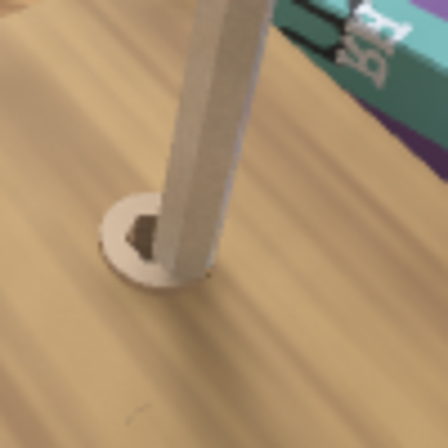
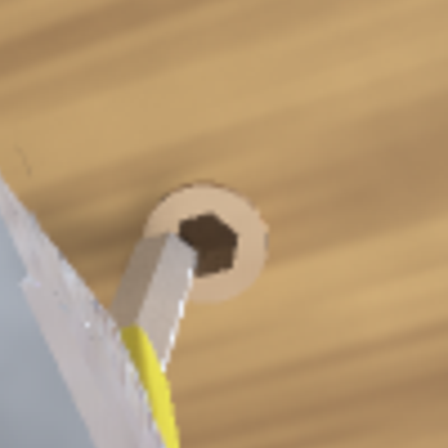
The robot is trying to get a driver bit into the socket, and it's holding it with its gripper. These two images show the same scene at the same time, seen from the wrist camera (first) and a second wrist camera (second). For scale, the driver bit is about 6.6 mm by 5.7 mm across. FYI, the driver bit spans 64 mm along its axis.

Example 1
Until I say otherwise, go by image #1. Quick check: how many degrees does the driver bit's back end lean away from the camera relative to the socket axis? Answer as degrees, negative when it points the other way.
0
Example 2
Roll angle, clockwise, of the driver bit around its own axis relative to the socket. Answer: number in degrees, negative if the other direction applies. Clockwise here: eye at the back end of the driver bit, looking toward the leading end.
0
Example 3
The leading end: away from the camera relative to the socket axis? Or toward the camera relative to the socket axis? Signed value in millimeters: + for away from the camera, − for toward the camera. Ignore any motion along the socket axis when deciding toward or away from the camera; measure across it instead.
-3
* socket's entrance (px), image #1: x=158, y=238
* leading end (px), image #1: x=183, y=257
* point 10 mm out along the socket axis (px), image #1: x=169, y=179
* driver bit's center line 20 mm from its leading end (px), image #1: x=209, y=130
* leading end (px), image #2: x=164, y=261
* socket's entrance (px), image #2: x=204, y=245
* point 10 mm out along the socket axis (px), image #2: x=194, y=280
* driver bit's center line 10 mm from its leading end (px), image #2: x=151, y=297
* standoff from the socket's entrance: 2 mm
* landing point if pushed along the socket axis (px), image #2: x=166, y=256
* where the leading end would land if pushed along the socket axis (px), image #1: x=181, y=266
